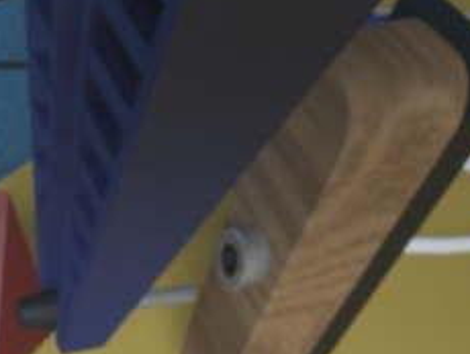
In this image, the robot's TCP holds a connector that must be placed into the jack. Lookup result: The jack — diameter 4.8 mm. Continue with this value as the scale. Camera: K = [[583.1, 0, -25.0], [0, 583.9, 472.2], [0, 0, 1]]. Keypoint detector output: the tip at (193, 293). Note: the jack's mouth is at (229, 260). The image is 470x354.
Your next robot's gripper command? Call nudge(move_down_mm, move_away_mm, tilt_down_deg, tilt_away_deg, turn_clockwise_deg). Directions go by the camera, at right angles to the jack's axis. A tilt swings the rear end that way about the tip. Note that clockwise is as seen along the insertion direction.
nudge(-5.8, 10.8, 5, 7, 0)
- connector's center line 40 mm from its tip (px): (24, 313)
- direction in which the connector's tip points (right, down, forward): [0.98, -0.15, 0.15]
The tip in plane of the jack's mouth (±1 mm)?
no
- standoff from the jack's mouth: 14 mm
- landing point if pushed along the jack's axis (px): (254, 281)
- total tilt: 8.8 degrees
